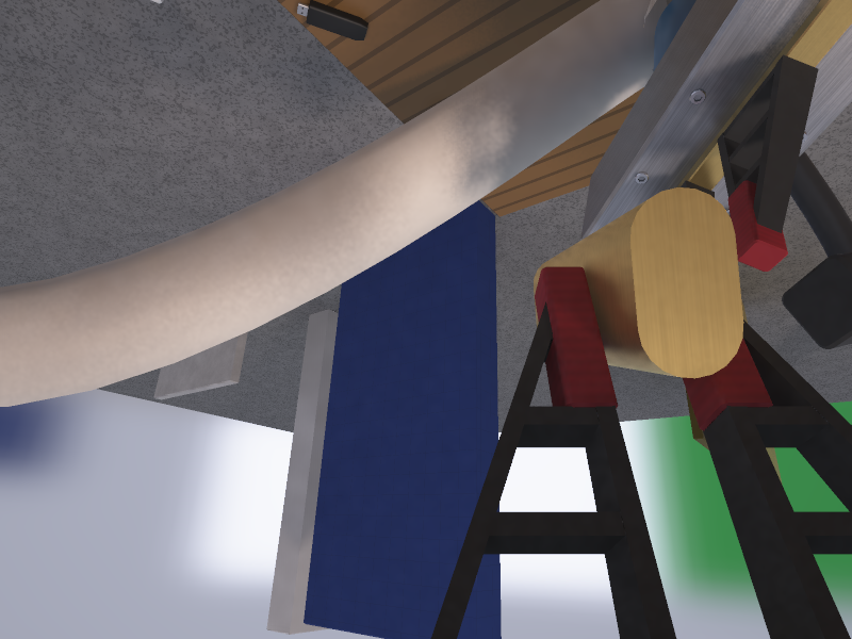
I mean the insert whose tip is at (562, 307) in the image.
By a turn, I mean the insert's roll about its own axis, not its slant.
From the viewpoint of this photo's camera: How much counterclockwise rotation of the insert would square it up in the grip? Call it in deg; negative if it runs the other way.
-4
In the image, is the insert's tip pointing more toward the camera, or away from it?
away
